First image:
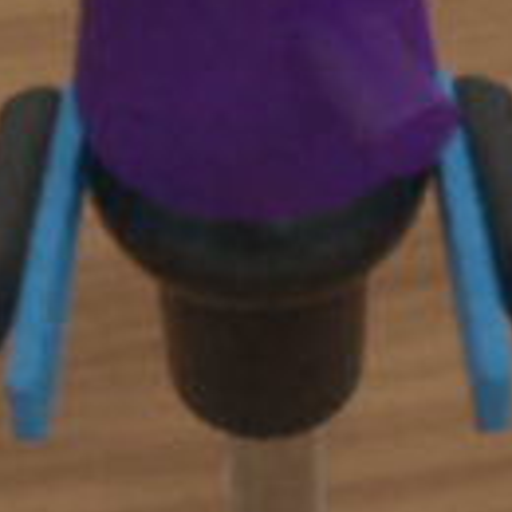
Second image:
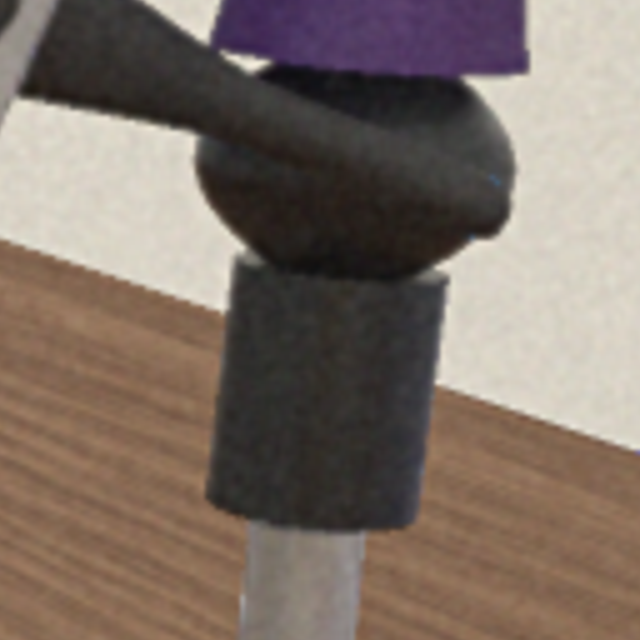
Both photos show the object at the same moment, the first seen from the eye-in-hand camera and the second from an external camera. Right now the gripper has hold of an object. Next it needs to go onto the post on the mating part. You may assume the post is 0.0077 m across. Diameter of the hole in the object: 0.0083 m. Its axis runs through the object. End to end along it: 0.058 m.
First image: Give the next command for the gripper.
It's lined up and straight, so push it straight on.
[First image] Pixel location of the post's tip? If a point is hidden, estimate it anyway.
(266, 363)
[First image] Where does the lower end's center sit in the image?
(265, 356)
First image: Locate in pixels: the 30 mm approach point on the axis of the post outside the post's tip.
(247, 91)
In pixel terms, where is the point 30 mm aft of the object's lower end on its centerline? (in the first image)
(255, 75)
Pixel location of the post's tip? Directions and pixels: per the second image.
(307, 524)
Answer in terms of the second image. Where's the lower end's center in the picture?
(309, 511)
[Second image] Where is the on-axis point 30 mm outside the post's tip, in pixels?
(356, 73)
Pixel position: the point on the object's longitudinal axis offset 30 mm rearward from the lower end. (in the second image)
(366, 60)
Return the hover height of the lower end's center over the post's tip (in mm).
0.9 mm
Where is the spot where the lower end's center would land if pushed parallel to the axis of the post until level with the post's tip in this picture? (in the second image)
(308, 524)
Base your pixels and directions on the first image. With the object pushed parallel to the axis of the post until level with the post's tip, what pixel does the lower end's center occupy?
(266, 362)
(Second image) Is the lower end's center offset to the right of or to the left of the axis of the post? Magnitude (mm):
0.0 mm
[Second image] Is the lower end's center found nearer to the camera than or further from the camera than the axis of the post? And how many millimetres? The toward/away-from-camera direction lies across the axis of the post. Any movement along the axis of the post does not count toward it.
Further, 0.1 mm
